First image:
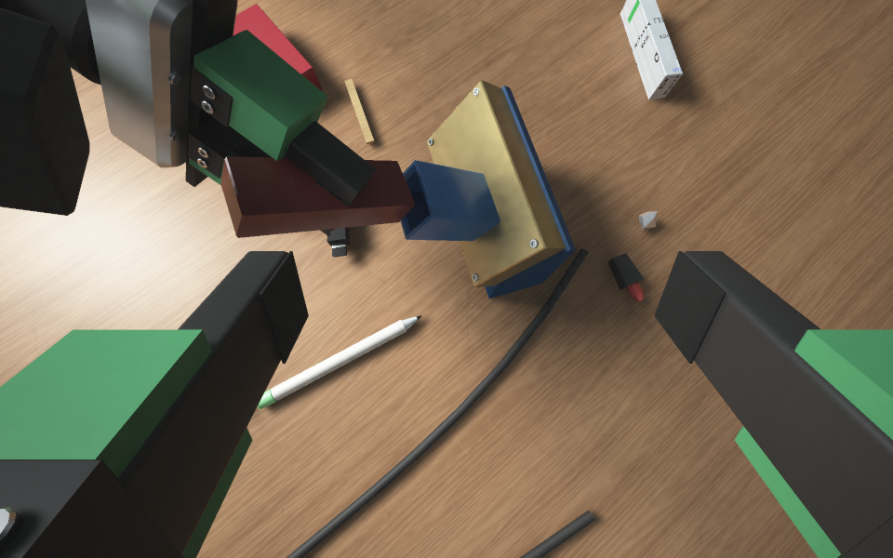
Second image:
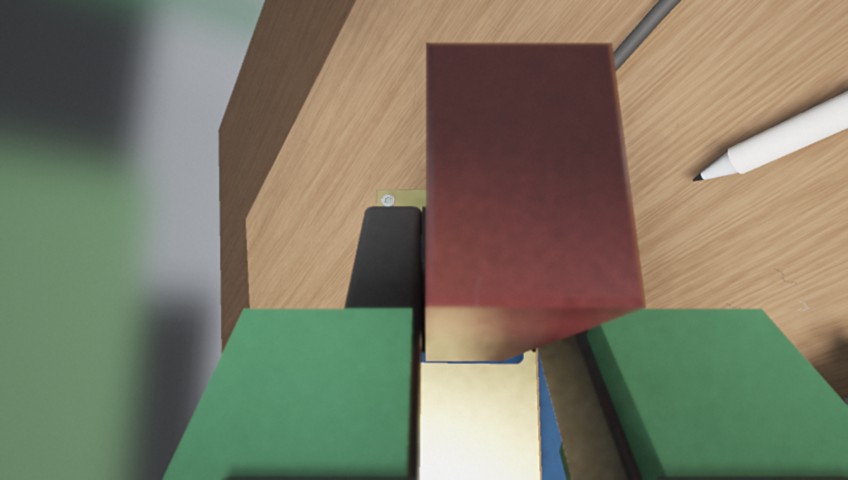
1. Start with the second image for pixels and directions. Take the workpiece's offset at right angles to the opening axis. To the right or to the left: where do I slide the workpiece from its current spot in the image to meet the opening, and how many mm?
To the right, 2 mm

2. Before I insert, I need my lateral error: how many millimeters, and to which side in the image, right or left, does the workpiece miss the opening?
2 mm, left

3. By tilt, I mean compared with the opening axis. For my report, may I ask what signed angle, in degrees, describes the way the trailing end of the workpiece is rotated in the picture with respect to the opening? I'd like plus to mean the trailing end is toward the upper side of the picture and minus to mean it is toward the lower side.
+6°

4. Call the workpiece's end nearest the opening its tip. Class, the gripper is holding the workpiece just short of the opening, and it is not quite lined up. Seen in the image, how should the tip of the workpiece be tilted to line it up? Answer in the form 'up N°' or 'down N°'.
up 6°

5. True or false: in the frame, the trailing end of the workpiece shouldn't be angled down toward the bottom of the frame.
False

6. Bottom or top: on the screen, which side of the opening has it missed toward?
bottom

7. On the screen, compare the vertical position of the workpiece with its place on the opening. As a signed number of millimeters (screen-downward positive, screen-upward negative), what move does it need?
-4 mm

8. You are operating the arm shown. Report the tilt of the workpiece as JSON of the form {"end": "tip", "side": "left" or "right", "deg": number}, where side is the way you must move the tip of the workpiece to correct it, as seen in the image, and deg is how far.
{"end": "tip", "side": "right", "deg": 4}

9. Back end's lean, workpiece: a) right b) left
a
